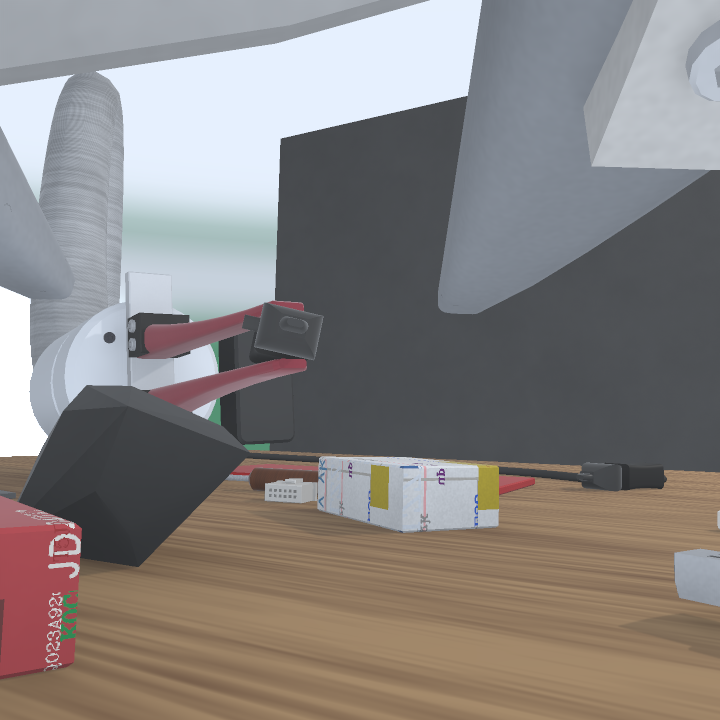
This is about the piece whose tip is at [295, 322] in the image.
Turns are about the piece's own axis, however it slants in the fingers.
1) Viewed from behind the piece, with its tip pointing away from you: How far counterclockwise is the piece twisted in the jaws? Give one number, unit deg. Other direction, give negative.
14
